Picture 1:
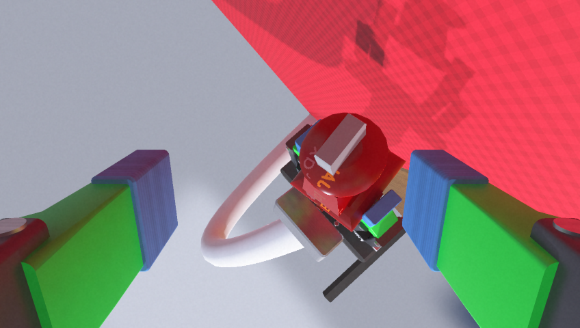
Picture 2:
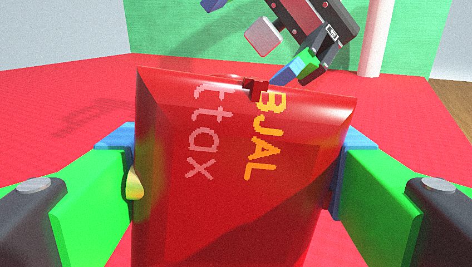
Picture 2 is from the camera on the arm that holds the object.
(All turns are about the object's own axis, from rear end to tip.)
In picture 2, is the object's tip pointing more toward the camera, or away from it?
away
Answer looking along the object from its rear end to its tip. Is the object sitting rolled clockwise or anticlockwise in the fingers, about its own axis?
clockwise
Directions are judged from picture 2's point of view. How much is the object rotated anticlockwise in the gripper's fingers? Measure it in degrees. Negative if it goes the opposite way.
-9.3
